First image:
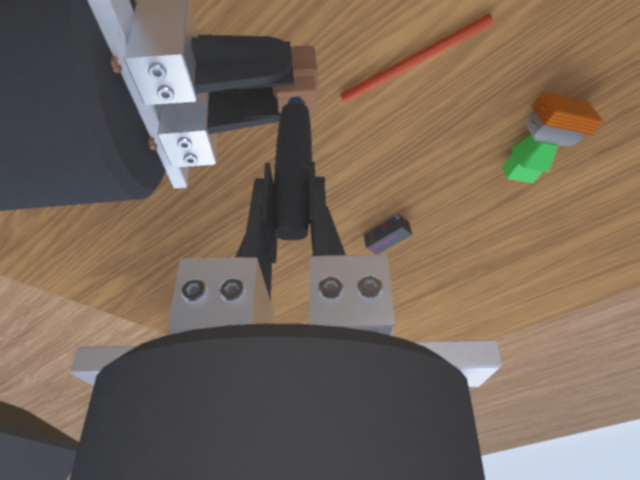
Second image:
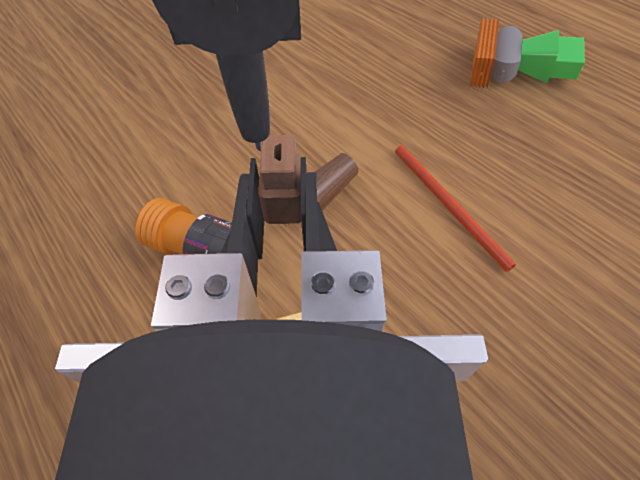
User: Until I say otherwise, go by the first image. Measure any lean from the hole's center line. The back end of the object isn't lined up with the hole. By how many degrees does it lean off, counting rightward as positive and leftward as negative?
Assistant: -4.6°
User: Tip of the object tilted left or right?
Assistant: Right
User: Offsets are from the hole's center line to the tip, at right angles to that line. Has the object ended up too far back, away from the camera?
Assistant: No
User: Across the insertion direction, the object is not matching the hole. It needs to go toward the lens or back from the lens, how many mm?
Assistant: Back from the lens, 4.5 mm.
